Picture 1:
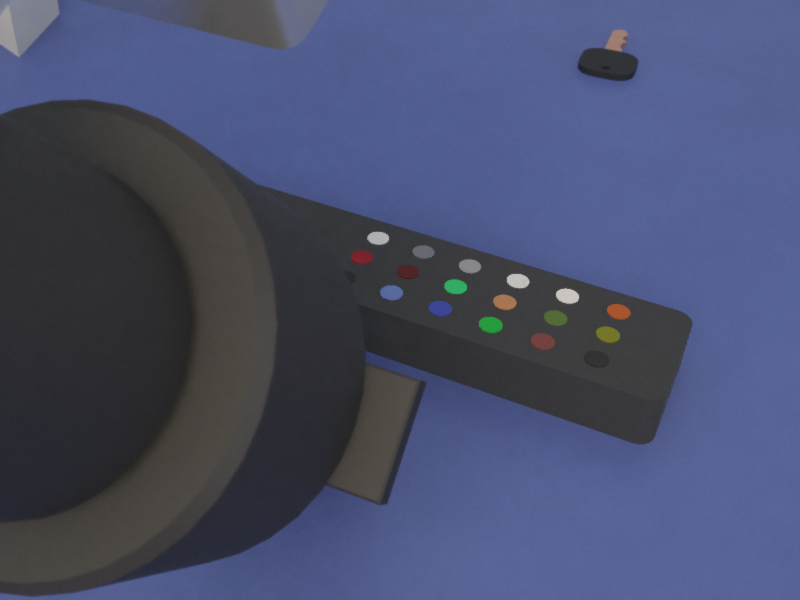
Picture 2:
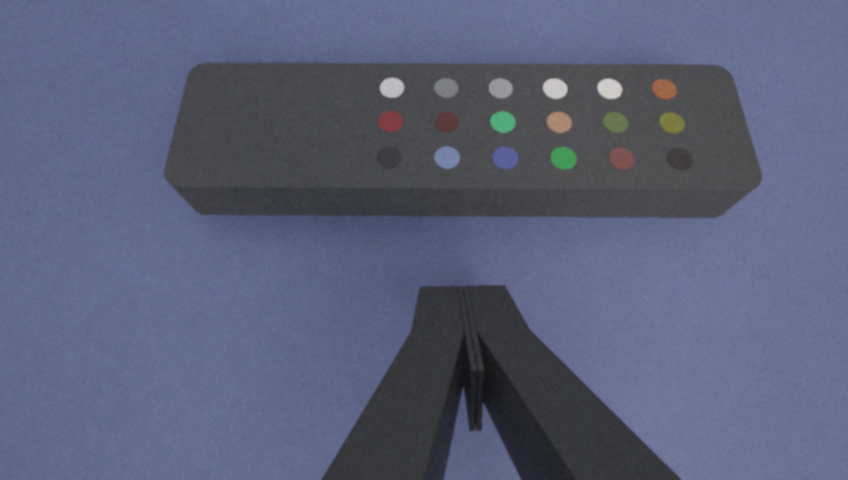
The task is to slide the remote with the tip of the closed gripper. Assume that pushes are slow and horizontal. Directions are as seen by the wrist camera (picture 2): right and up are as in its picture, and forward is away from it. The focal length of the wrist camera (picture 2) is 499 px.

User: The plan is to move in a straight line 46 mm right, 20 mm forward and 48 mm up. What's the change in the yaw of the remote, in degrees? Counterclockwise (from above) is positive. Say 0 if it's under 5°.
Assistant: 16

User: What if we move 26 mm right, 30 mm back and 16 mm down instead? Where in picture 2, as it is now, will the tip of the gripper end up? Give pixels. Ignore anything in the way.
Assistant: [609, 415]
